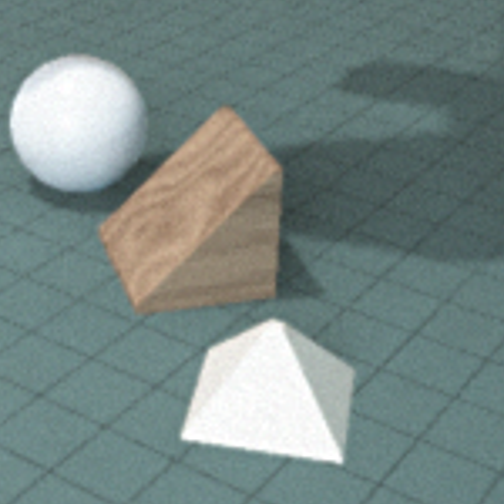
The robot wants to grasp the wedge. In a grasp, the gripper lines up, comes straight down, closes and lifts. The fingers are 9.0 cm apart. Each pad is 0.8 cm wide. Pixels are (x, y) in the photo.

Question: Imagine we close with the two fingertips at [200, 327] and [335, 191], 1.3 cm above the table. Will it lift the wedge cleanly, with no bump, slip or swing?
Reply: No.
